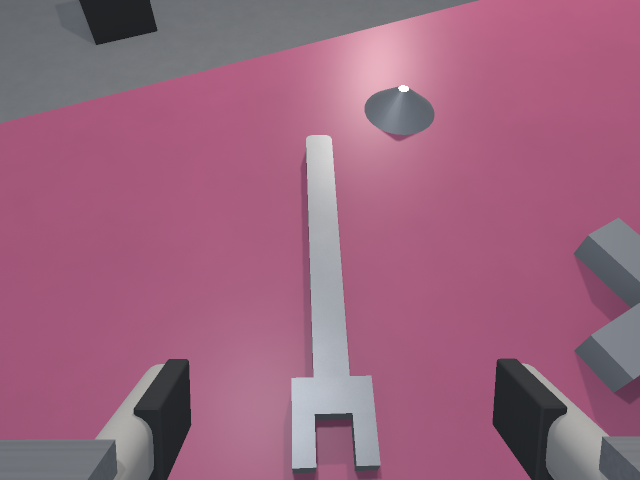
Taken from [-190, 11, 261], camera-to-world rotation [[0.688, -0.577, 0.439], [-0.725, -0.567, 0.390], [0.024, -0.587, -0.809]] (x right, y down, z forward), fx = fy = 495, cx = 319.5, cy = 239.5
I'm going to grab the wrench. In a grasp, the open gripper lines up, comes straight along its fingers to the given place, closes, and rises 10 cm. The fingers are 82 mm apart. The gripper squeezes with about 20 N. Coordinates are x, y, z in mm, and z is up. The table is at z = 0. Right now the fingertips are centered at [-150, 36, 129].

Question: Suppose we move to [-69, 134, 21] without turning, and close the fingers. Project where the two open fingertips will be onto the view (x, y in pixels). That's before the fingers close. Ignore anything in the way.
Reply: [231, 242] and [369, 243]

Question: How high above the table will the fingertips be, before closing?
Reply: 21 mm

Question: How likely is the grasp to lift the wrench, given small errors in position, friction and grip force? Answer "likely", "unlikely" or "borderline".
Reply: unlikely

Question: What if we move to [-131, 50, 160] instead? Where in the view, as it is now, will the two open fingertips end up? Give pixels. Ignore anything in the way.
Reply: [192, 252] and [522, 254]

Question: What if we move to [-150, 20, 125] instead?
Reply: [229, 438] and [538, 436]

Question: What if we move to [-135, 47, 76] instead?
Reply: [231, 389] and [447, 388]

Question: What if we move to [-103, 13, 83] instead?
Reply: [356, 387] and [576, 386]

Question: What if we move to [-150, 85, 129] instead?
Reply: [90, 282] and [357, 283]

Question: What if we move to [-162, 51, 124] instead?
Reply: [126, 391] and [419, 390]
